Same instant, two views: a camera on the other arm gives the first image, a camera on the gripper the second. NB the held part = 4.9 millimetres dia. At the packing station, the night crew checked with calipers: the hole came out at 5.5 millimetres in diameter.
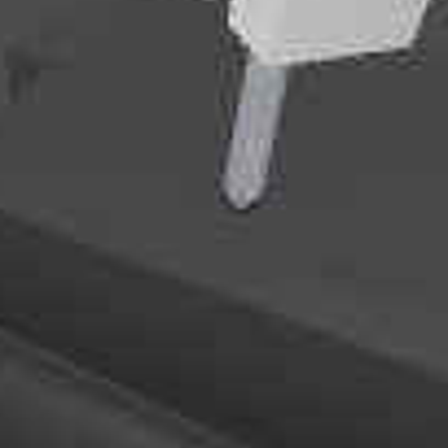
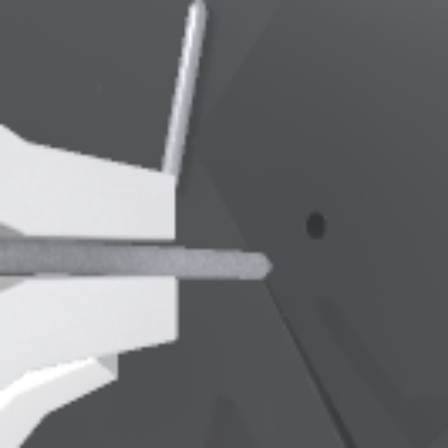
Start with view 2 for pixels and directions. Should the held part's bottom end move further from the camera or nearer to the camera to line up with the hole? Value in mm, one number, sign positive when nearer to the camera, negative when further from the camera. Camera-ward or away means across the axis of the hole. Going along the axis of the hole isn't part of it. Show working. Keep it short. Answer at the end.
View 2: tip at (270, 266), hole at (314, 226)
View 1: tip at (239, 207), hole at (243, 198)
Let g be the gap along the axis, d the offset away from view 2's camera, and s the offset downward in view 2
s ≈ 7.8 mm
In view 2 it looks 8.1 mm out along the axis: 0.74 g + 0.67 d - 0.02 s = 8.1
In view 1 it looks -1.3 mm out along the axis: 0.76 g - 0.34 d - 0.56 s = -1.3
Solving: g = 6.4 mm, d = 5.3 mm
Final answer: 5.3
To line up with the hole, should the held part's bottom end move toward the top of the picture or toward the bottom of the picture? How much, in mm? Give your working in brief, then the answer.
Tip at (270, 266), hole at (314, 226)
Gap along the axis ≈ 6.4 mm
Pushed straight in, it lands at (296, 265)
Its miss has a component of 39.8 px toward the bottom of the picture
Scale that way ≈ 5.09 px/mm
Offset = 39.8 / 5.09 = 7.8 mm
Final answer: up, 7.8 mm
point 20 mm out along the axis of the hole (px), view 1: (257, 82)
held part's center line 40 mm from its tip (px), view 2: (66, 258)
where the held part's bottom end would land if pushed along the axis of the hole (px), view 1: (235, 242)
